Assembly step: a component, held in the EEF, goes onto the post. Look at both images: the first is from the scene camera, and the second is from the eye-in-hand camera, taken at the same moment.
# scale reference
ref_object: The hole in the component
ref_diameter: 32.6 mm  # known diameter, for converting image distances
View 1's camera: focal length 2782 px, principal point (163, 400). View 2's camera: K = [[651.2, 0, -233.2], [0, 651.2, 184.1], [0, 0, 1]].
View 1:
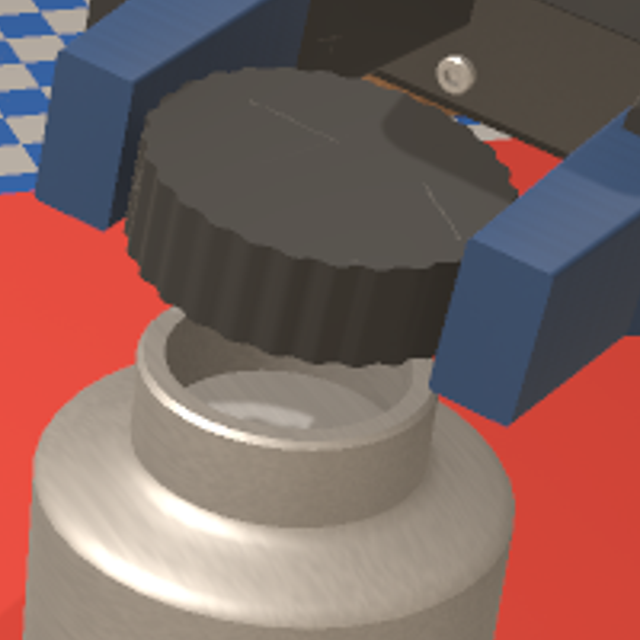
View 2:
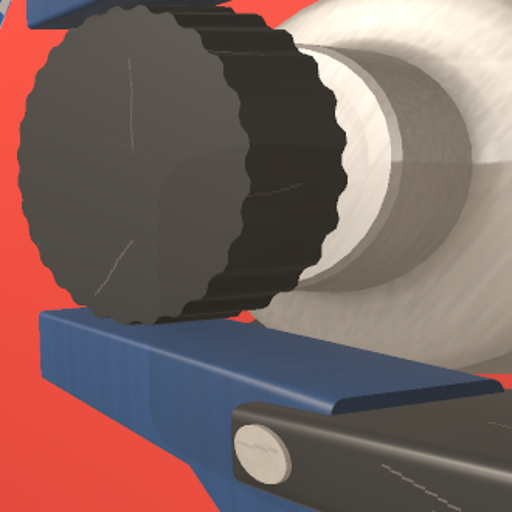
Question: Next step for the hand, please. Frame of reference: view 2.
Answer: Swing the component's tail end 5.5° up in the image, pivoting on its leading end. Shift the component 0.9 mm away from the camera. Then push it straight on.
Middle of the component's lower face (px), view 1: (308, 258)
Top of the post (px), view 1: (289, 359)
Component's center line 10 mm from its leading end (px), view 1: (328, 175)
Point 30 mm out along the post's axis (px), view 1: (319, 103)
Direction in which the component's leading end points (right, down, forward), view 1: [-0.17, 0.80, 0.57]
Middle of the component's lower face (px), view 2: (185, 163)
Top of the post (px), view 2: (259, 166)
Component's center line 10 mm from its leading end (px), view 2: (116, 166)
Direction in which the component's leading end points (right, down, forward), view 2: [0.98, -0.04, 0.20]
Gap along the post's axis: 12.1 mm
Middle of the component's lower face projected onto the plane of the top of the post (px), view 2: (265, 169)
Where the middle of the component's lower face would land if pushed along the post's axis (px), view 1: (296, 357)
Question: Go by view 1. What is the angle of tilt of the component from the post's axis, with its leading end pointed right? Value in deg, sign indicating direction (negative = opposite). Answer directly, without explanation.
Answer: -5.3
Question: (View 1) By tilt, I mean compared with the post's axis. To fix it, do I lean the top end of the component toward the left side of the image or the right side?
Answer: Left side
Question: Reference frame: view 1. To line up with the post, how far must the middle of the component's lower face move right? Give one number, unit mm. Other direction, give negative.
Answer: -0.8
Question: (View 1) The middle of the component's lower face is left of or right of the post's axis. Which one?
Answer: Right
